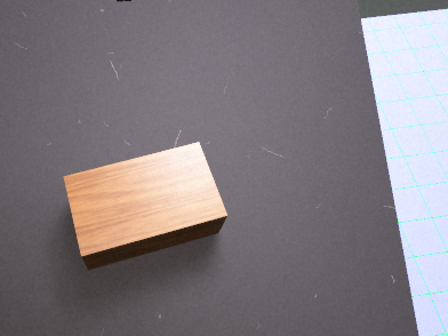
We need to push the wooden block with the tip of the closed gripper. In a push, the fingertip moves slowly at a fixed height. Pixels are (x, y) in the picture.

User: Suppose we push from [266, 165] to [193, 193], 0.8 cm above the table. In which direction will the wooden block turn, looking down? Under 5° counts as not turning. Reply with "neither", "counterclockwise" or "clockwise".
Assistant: neither
